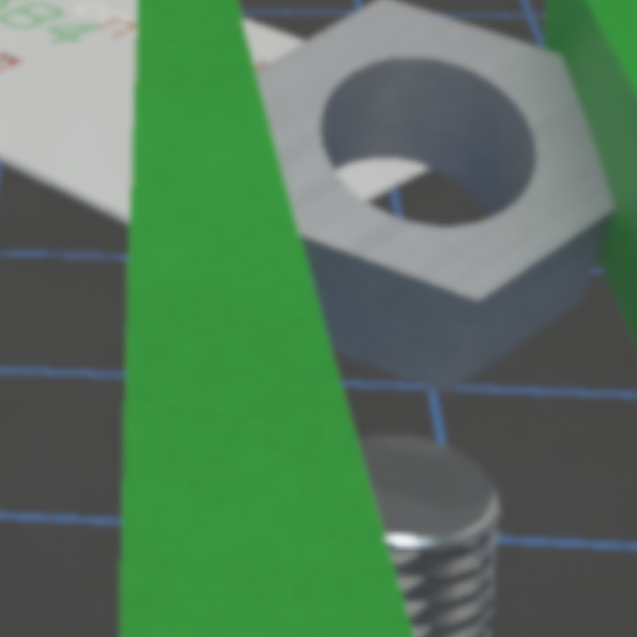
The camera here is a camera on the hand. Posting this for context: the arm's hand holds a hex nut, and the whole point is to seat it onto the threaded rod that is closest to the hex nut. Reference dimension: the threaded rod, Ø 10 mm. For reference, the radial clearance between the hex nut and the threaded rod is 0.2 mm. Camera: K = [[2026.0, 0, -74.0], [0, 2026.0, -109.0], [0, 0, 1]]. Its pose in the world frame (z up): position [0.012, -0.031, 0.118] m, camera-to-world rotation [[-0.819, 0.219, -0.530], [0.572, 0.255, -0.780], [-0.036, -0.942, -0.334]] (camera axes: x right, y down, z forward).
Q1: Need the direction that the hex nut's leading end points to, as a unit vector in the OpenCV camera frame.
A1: [0.01, 0.70, 0.71]
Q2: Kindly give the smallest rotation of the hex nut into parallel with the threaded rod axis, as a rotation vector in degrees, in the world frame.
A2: [22, -14, 0]
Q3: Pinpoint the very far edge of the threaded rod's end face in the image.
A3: (407, 433)
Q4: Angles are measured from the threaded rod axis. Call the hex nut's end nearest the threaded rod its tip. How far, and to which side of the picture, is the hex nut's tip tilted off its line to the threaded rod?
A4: 8° to the left
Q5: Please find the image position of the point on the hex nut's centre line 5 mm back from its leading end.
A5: (415, 181)
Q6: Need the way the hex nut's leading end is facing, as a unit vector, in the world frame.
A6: [-0.23, -0.37, -0.90]
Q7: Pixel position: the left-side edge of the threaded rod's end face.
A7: (315, 474)
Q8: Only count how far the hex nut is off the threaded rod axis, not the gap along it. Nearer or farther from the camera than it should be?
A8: farther
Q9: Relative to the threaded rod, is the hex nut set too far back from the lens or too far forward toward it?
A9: Too far back from the lens, 1 mm.
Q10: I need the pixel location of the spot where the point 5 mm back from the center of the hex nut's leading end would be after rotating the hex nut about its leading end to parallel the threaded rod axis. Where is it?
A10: (403, 152)
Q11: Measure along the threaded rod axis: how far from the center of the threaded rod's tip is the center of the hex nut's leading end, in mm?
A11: 14 mm
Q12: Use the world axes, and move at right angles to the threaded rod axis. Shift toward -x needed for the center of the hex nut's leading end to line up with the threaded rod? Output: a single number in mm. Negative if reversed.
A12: 0
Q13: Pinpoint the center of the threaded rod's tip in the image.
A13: (405, 484)
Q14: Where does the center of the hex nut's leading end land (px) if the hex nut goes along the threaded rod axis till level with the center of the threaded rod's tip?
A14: (388, 475)
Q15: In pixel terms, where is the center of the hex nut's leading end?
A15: (399, 239)
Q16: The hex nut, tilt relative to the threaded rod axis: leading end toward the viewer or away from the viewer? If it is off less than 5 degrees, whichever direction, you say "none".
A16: away
